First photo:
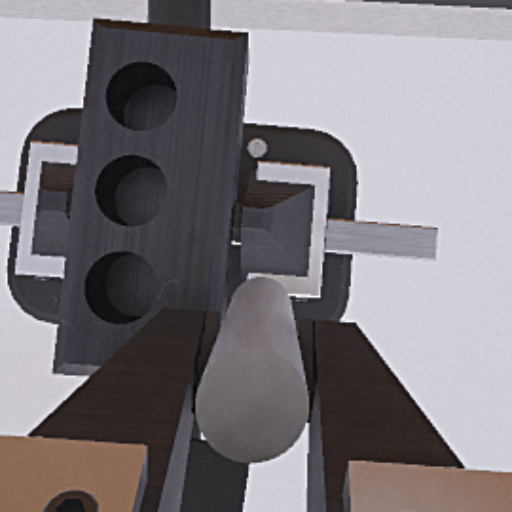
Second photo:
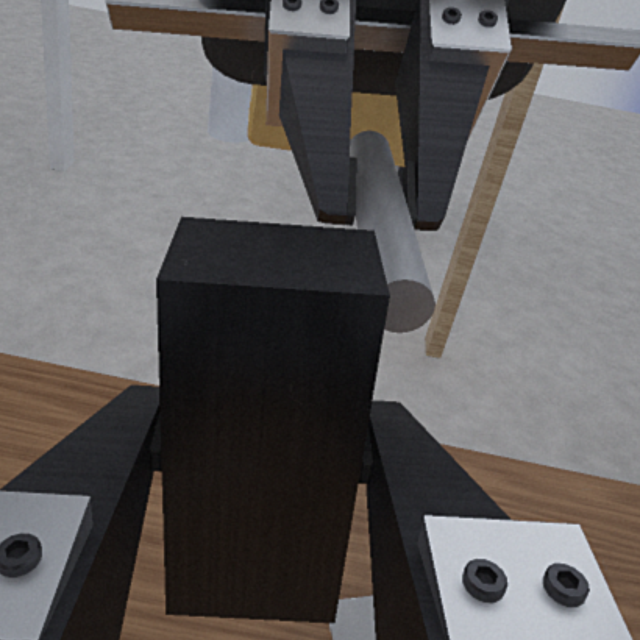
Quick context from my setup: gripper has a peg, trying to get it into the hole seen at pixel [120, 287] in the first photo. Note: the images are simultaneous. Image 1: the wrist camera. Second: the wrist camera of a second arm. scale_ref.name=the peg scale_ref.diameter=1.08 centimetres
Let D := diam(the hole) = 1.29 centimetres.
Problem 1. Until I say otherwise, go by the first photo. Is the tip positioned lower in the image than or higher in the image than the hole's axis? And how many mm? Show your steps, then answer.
Tip at (261, 307), hole at (120, 287)
Gap along the axis ≈ 0.6 mm
Pushed straight in, it lands at (261, 307)
Its miss has a component of 20.1 px toward the bottom of the picture
Scale that way ≈ 5.71 px/mm
Offset = 20.1 / 5.71 = 3.5 mm
Final answer: lower, 3.5 mm
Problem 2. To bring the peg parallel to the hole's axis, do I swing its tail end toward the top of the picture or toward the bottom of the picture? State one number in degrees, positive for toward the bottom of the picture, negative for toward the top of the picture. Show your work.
Tip at (261, 307)
50 mm back along its center line: (255, 368)
If it were straight, that would be at (260, 332)
The difference has a component of 36.2 px toward the bottom of the picture
At about 8.88 px/mm, that's 36.2 / 8.88 = 4.1 mm
Its tail end leans asin(4.1 / 50) = 5° that way, so its tip points toward the top of the picture
Final answer: -5
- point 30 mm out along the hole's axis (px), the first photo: (83, 294)
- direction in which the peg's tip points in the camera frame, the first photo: [-0.04, 0.03, 1.00]
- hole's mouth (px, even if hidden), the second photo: (250, 306)
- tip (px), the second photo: (402, 307)
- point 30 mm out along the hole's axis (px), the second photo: (259, 230)
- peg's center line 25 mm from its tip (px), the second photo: (385, 232)
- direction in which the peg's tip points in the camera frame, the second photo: [-0.01, 0.55, -0.83]
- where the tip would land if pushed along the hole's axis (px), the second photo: (402, 308)
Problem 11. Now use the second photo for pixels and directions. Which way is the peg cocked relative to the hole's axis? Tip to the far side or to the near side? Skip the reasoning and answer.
far side
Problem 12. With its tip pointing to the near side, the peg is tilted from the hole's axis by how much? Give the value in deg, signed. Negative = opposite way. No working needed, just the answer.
-5
